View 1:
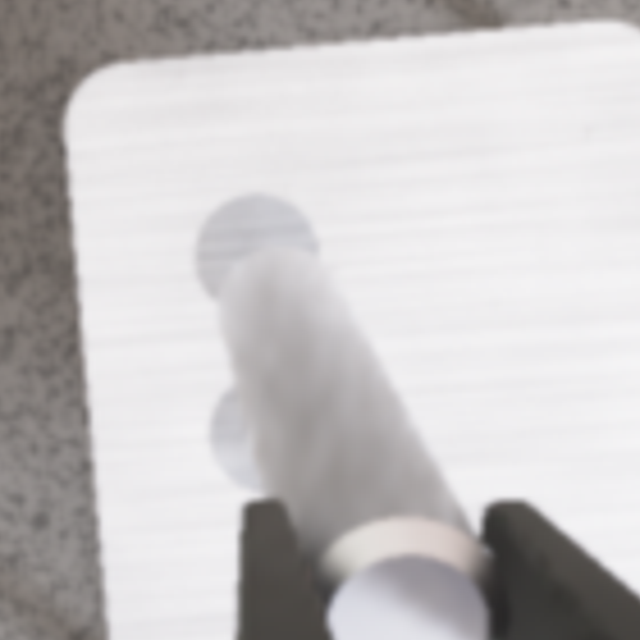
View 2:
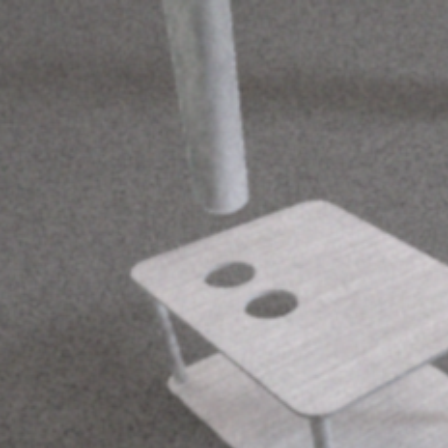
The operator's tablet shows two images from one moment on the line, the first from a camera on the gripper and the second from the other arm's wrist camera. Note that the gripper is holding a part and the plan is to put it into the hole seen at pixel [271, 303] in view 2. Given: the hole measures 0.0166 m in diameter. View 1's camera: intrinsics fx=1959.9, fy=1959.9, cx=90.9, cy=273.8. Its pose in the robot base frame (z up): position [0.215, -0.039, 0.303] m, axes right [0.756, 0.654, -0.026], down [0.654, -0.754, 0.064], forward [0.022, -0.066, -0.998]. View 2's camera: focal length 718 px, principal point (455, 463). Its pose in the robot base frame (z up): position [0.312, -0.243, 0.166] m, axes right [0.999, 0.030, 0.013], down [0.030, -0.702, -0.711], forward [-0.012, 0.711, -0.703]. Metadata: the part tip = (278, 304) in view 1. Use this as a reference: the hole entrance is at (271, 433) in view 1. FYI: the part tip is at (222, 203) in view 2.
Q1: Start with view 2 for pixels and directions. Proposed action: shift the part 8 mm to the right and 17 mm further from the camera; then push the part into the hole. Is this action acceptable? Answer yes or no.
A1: No. That move goes the wrong way. Tilt the part's tail end 5 deg to the left and 8 deg further from the camera, pivoting on its tip. Move the part 8 mm to the right and 17 mm nearer to the camera. Then slide it straight in.

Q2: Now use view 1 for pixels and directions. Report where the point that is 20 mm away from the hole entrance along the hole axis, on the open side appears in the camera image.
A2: (282, 457)

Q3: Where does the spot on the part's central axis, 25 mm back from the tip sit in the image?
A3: (300, 360)

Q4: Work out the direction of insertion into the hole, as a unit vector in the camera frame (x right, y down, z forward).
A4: [0.03, -0.06, 1.00]

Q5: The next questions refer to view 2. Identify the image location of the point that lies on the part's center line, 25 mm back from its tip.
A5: (211, 117)

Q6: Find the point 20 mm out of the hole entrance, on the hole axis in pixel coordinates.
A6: (259, 242)

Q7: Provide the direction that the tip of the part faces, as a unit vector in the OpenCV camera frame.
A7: [-0.13, 0.63, 0.77]

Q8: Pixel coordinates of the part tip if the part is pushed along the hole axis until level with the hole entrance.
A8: (239, 279)

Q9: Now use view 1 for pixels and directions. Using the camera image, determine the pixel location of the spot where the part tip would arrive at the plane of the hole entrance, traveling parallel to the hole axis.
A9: (265, 289)

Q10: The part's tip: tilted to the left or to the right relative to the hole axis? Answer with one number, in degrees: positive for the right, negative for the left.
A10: -1
